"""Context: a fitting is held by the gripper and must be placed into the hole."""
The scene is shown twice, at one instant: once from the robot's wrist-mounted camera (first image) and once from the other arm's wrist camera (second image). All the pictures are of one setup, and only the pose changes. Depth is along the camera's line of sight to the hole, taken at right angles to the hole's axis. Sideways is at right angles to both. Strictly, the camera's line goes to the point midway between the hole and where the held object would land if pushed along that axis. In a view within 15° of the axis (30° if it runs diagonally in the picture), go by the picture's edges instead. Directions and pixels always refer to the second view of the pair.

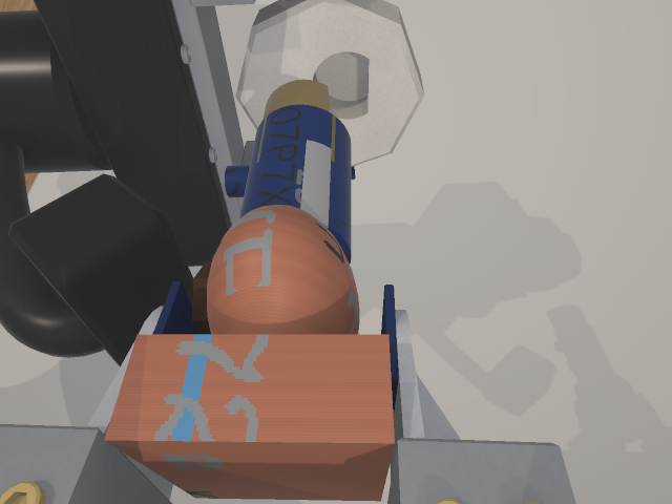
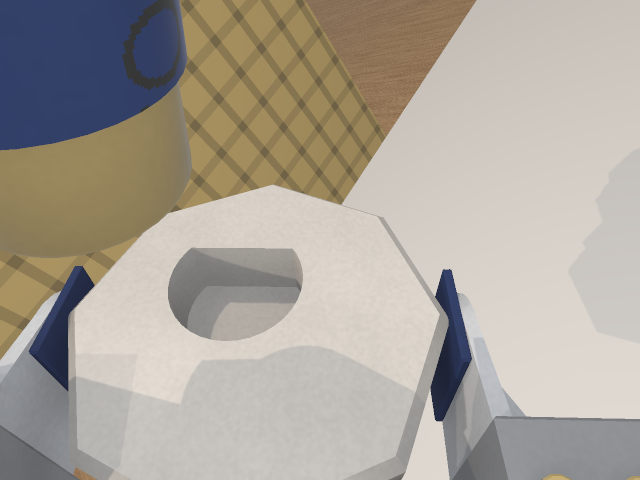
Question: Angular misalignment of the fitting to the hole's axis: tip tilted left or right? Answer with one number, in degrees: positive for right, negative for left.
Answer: -6
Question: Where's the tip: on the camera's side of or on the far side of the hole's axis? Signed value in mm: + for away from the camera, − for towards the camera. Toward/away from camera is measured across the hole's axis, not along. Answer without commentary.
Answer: -3.9
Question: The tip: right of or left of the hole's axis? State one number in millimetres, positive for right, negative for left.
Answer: -11.6

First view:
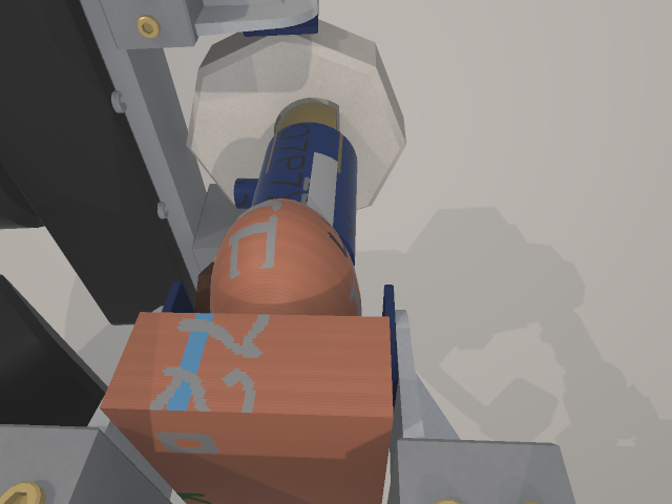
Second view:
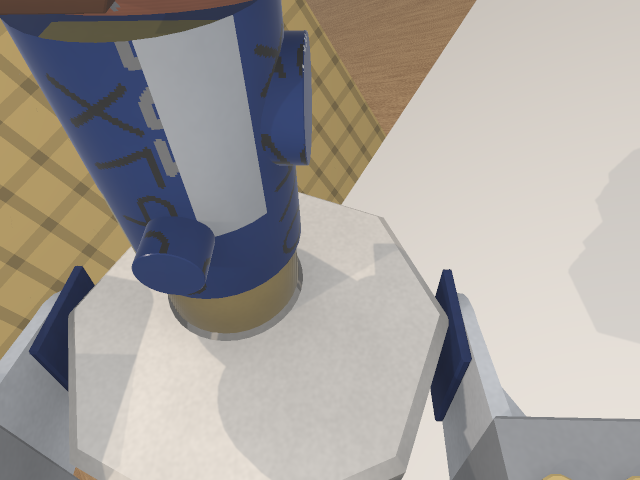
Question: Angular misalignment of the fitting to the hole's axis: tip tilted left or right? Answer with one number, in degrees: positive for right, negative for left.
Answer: 0
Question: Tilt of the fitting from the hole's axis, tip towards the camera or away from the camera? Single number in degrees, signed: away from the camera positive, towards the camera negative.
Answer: 0
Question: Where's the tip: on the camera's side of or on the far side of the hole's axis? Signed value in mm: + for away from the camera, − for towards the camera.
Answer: 0.0
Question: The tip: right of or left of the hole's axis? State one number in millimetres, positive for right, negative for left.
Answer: 0.0

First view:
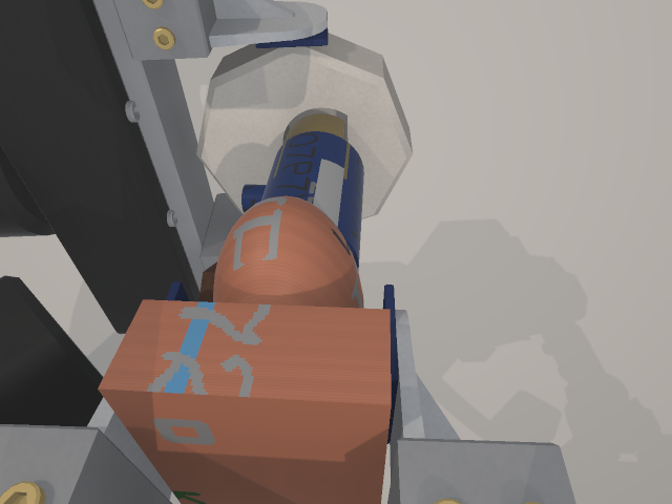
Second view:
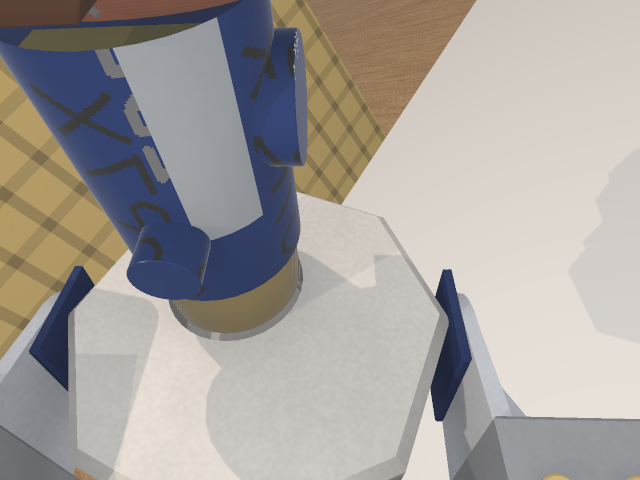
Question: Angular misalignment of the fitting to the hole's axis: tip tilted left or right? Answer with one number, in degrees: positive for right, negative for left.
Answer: +2
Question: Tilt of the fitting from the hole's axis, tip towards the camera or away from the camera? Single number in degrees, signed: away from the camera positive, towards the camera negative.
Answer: +1
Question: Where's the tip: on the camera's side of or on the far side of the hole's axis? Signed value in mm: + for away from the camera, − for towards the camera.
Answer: -0.1
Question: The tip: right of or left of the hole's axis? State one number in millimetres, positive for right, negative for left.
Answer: +0.3

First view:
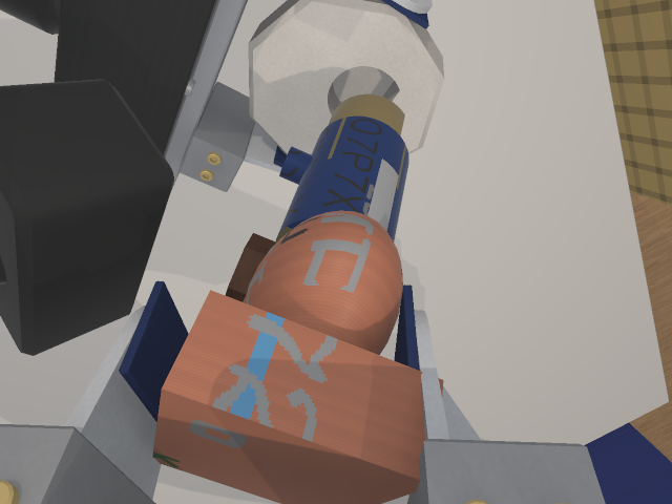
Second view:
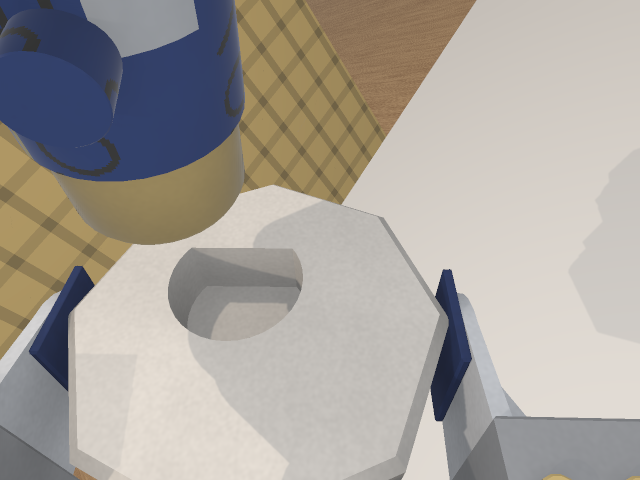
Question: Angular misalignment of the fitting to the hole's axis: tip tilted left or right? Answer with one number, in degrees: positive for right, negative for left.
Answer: -2
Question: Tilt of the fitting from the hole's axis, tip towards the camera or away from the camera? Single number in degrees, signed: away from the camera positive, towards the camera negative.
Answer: +5
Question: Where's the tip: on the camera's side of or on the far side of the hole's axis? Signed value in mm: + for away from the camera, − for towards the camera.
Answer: +2.7
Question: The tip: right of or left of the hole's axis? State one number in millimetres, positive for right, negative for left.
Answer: -4.9

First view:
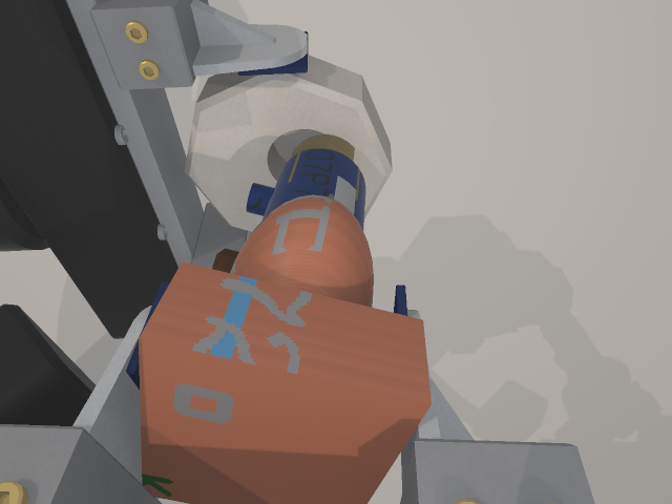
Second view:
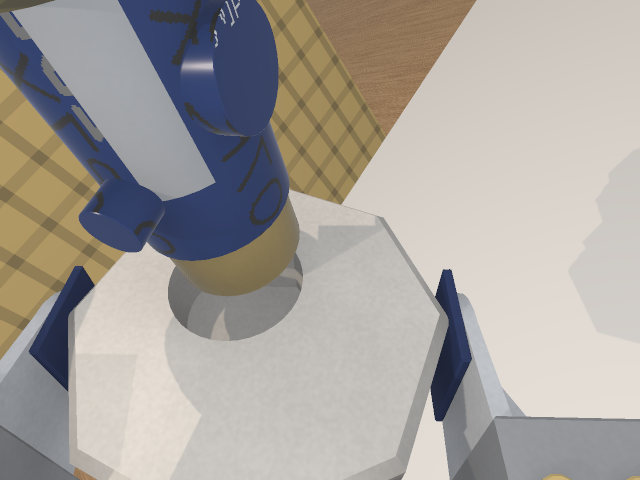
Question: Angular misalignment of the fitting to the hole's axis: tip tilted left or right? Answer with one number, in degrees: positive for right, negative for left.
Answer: +10
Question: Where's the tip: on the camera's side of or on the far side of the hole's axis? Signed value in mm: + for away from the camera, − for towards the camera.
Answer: +5.2
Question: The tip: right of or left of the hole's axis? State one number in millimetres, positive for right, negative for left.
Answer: +2.4

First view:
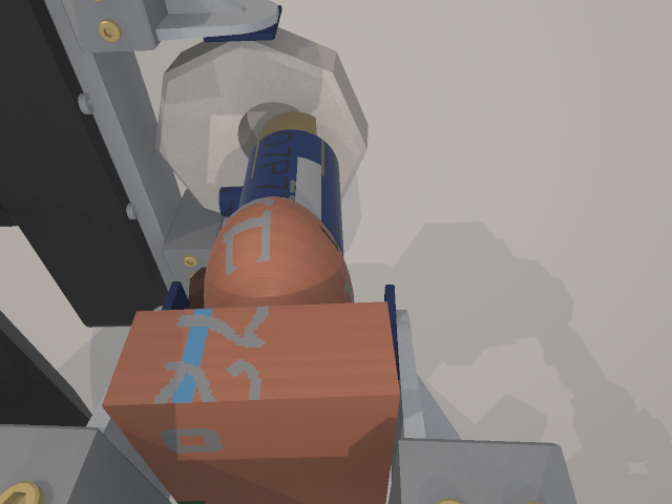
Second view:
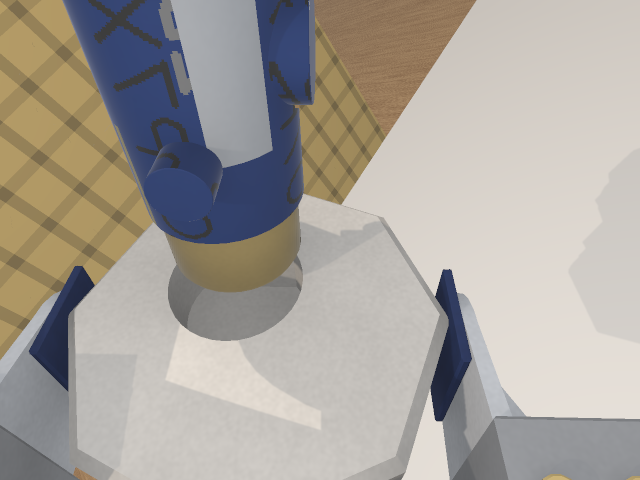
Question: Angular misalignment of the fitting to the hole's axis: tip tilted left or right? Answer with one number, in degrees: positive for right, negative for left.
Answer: -2
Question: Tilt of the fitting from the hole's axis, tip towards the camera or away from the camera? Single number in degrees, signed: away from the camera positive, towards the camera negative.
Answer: -5
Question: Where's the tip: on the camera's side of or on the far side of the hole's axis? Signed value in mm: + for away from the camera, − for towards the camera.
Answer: +4.7
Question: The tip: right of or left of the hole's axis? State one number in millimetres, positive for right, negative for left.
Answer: +2.0
